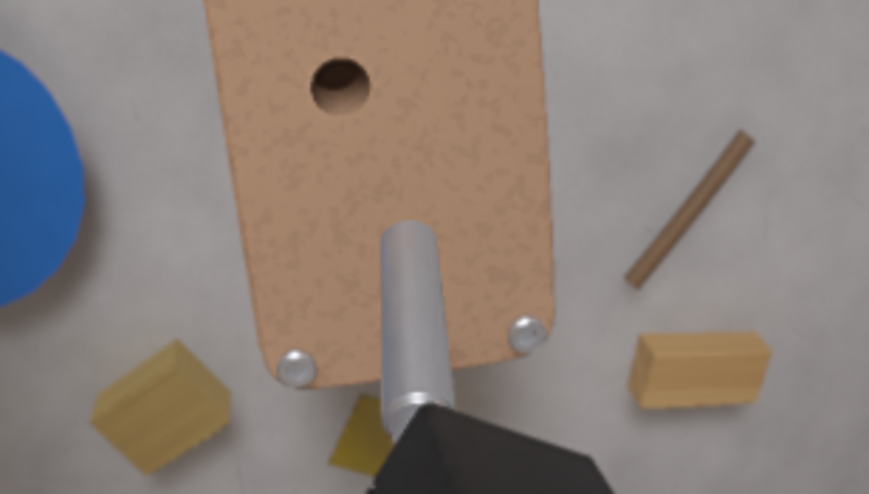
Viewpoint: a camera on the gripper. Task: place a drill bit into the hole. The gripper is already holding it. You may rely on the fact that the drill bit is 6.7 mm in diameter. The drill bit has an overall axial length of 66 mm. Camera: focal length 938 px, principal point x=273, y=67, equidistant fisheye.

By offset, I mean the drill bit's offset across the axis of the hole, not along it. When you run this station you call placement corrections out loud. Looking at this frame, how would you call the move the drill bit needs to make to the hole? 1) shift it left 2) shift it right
1
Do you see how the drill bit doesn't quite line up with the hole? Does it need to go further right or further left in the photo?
It needs to go further left.
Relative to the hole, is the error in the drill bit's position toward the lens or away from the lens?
Away from the lens
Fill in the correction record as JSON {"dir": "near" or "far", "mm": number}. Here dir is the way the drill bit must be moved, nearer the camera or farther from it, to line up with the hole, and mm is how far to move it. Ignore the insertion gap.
{"dir": "near", "mm": 11}
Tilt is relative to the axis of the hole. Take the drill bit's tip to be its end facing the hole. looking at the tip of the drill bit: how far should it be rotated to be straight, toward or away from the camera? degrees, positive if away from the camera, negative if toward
+9°
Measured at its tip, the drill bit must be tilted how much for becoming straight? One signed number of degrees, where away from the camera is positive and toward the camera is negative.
+9°
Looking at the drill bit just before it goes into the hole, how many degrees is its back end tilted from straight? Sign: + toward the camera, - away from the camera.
-9°
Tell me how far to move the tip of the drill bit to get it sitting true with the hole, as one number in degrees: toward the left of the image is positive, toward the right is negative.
8°
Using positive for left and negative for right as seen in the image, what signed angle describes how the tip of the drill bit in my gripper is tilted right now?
-8°
